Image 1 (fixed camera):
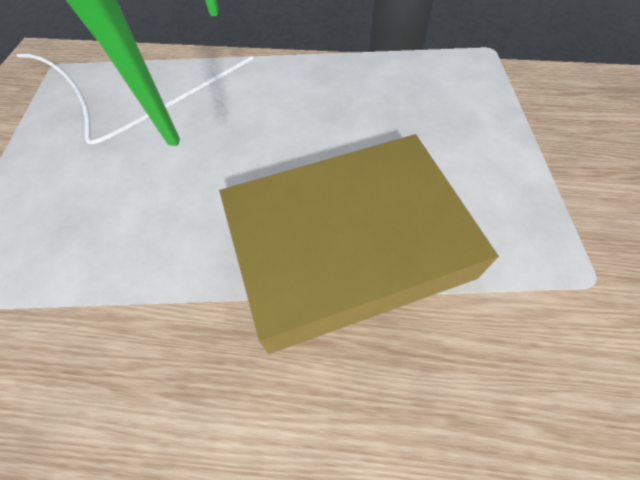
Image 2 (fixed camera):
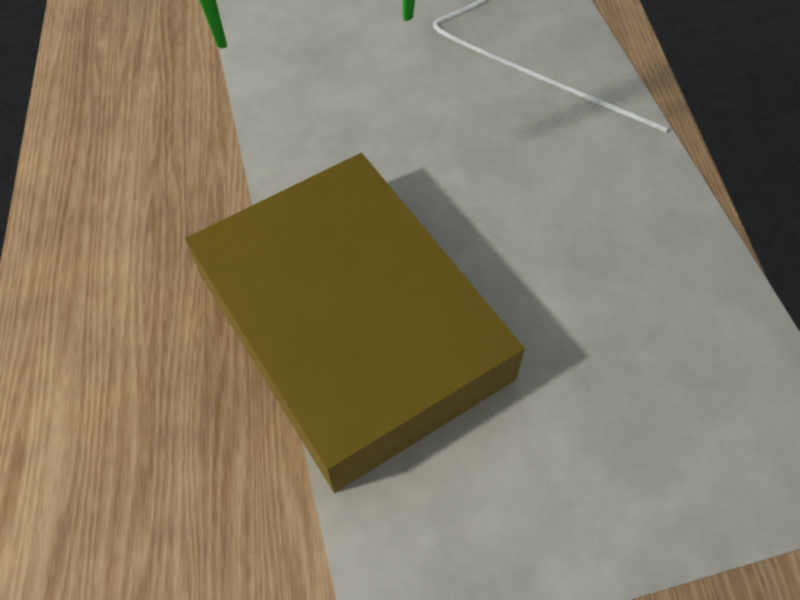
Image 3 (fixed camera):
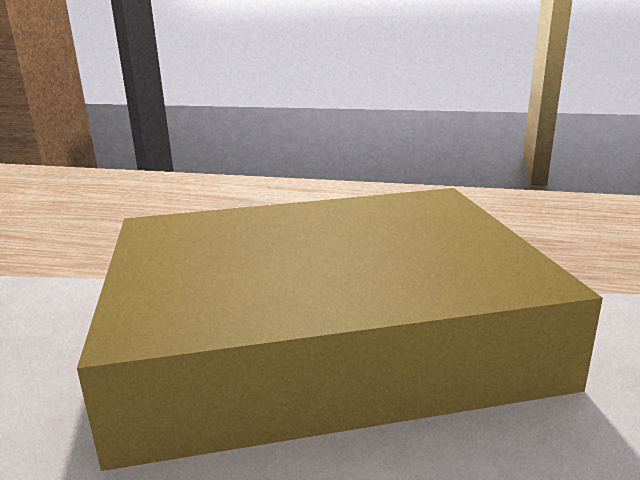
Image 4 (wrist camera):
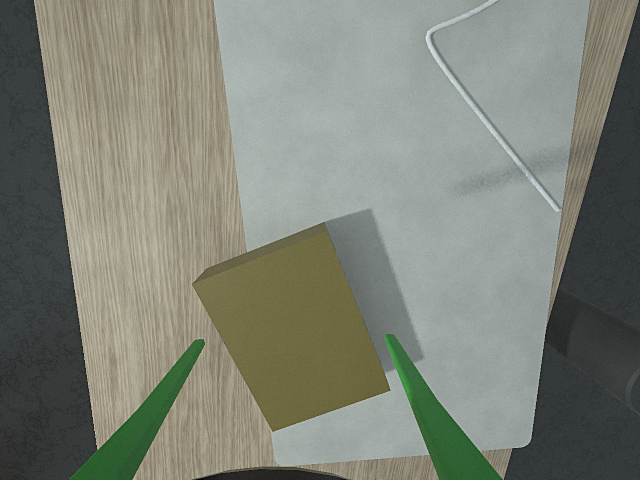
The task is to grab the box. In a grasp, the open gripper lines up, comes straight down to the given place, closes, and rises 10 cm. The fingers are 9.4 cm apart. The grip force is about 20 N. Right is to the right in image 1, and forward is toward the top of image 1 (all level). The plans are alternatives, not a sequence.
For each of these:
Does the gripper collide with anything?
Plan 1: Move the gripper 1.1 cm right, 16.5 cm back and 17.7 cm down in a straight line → Yes.
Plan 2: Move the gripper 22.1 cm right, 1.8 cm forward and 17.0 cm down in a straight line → Yes.
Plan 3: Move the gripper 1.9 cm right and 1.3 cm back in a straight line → No.
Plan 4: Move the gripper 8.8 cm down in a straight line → No.
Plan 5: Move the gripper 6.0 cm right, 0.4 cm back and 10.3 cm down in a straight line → No.
